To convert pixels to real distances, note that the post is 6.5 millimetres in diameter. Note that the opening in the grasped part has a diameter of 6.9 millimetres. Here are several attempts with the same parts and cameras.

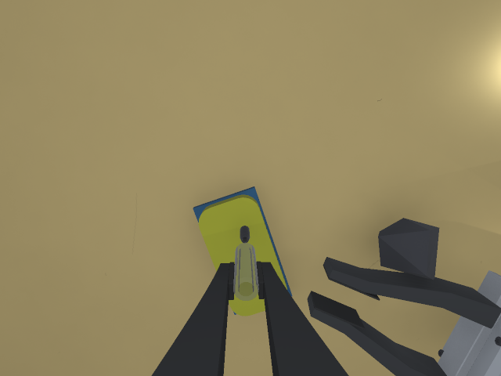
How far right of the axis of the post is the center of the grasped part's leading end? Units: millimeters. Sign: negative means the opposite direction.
0.0

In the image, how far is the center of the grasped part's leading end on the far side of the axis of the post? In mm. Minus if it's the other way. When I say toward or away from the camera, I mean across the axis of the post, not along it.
0.0

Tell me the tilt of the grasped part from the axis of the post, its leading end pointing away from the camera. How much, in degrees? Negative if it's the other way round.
0.0

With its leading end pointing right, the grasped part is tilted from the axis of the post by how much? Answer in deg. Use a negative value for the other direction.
0.0

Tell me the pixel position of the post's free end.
(244, 239)

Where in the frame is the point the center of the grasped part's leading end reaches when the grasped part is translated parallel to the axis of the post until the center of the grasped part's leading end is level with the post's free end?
(244, 239)

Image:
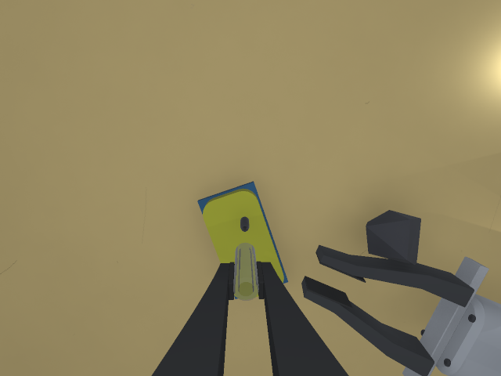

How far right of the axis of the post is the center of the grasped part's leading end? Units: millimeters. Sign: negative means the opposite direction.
-0.1

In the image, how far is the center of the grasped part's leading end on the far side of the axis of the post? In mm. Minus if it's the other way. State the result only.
0.0

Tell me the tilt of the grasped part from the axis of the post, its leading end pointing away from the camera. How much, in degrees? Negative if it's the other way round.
0.0

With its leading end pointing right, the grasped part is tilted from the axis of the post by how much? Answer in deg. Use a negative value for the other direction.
0.0

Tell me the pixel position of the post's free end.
(244, 228)

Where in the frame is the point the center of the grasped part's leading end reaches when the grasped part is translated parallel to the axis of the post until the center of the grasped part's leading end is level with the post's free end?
(244, 228)

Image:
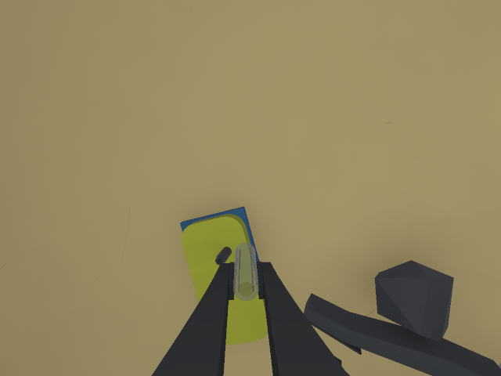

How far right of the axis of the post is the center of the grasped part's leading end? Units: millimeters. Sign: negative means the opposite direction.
16.2

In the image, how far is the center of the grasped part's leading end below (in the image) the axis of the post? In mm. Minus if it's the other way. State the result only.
-7.8

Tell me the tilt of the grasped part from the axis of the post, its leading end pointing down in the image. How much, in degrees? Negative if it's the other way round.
-4.3

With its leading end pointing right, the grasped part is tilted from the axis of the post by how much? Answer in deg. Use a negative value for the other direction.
-11.4

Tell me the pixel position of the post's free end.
(219, 261)

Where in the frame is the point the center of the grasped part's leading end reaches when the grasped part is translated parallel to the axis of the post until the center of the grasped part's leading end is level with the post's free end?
(246, 249)

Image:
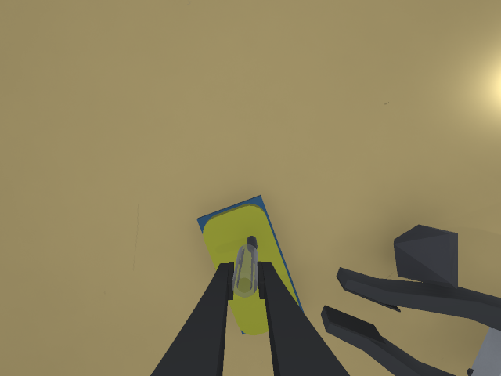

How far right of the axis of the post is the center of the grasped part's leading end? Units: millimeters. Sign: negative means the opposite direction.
-2.9

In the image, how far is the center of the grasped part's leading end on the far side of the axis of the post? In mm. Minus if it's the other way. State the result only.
0.1

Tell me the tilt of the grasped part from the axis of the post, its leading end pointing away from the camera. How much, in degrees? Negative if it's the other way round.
-0.5

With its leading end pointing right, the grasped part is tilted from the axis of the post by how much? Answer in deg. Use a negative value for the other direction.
2.8

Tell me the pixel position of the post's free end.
(252, 249)

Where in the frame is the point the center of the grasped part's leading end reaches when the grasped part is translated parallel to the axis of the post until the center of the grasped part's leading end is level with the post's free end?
(247, 249)

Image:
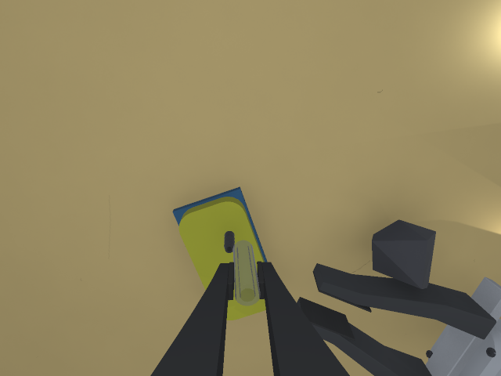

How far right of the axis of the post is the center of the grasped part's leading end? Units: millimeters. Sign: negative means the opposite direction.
7.7

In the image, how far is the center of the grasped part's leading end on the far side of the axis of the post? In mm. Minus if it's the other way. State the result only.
-2.4

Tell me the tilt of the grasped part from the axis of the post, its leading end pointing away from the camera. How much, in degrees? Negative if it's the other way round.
0.0

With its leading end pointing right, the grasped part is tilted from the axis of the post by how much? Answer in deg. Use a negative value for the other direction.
-0.9

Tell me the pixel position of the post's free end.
(229, 249)

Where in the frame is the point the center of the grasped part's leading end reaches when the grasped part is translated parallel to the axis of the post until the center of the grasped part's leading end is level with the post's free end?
(242, 245)

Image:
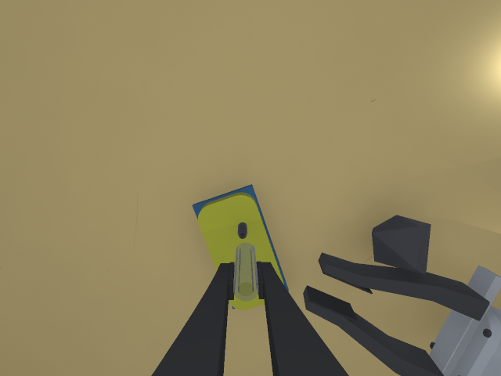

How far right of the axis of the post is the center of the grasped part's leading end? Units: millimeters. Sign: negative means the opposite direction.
1.7

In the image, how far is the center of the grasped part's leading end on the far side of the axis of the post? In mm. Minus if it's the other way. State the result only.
0.0

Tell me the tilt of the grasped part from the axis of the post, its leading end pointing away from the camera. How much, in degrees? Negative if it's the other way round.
-0.1

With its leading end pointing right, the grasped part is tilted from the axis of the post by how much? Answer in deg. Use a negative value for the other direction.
0.3

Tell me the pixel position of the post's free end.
(242, 235)

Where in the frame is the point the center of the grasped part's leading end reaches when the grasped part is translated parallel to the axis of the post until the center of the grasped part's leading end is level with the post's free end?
(245, 235)

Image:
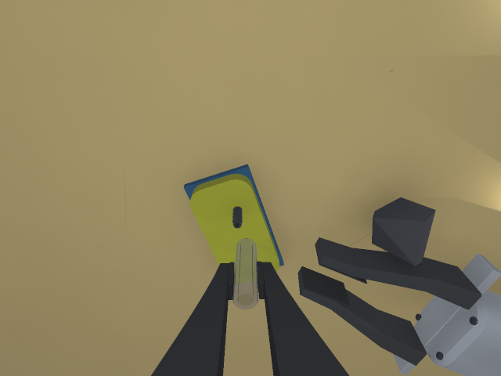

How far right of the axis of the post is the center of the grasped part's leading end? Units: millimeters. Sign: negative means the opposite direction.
5.3

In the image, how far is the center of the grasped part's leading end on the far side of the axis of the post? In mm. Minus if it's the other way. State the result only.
0.6

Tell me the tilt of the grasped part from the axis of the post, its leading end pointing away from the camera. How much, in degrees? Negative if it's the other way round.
3.2

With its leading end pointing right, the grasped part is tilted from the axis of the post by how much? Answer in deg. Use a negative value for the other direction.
1.7

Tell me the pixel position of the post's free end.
(237, 225)

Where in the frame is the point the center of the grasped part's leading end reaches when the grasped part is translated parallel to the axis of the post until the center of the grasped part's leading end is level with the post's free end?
(245, 225)

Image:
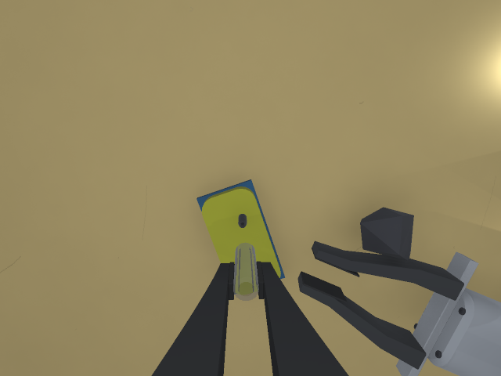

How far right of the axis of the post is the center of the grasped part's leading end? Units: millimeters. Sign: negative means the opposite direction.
1.4

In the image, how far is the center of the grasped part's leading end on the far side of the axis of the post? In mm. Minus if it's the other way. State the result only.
0.6

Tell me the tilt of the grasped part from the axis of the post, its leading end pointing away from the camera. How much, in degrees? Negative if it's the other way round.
-0.1

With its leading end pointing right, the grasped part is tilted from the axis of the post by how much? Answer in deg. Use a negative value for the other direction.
0.1

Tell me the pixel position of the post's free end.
(242, 224)

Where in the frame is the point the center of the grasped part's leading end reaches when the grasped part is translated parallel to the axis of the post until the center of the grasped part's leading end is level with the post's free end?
(244, 225)
